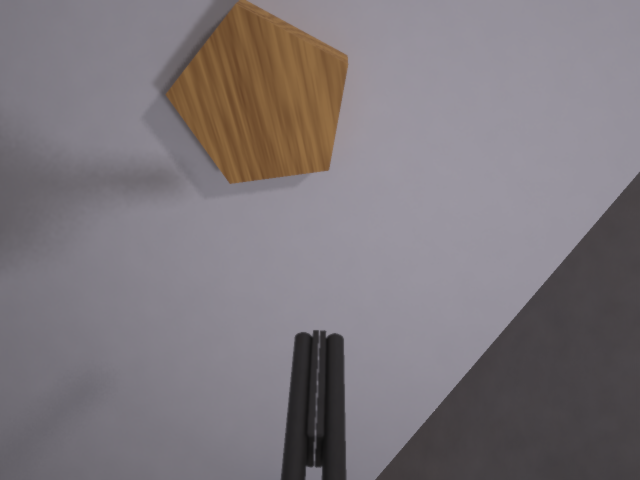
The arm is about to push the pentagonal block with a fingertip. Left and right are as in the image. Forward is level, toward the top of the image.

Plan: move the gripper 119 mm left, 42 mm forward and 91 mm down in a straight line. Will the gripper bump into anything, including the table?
No.
